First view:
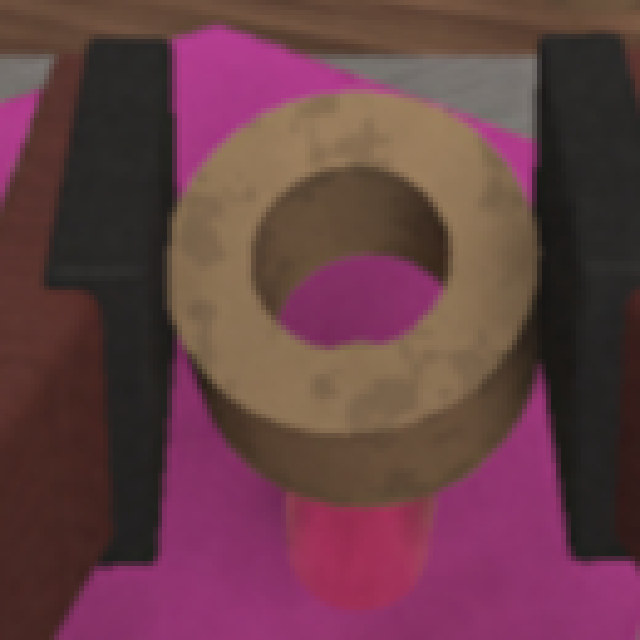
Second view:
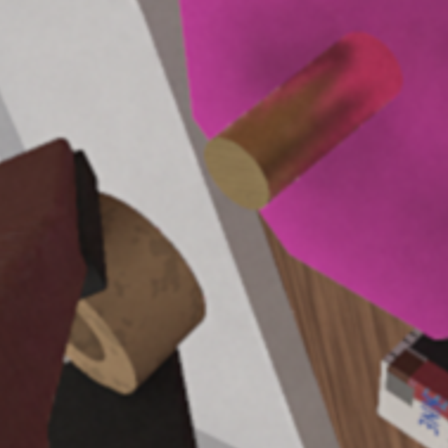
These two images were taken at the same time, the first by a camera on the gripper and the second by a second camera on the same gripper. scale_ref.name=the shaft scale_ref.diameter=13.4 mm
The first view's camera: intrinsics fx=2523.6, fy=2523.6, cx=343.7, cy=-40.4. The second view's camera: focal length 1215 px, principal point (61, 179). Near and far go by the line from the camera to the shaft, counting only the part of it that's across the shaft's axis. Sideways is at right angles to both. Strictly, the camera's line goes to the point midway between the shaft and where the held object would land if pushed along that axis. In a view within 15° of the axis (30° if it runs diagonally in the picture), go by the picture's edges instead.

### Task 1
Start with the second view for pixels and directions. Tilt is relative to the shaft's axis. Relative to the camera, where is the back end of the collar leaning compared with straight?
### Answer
Away from the camera
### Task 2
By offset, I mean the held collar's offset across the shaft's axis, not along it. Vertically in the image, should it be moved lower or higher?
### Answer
Higher
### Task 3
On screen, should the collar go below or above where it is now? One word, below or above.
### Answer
above
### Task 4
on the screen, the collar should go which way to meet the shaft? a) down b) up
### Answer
b
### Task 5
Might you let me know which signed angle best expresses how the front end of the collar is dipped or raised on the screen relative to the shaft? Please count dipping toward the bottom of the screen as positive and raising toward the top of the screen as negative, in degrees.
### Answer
-3.8°
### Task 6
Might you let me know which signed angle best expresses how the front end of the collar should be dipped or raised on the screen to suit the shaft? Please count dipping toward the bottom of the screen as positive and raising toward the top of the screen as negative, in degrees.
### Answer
+3.8°
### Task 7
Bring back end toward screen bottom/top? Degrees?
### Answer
Toward screen top, 3.8°
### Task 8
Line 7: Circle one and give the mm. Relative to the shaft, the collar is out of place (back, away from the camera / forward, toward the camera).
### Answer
Forward, toward the camera, 2 mm
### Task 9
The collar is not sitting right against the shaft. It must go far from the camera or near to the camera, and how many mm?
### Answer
Far from the camera, by 2 mm.
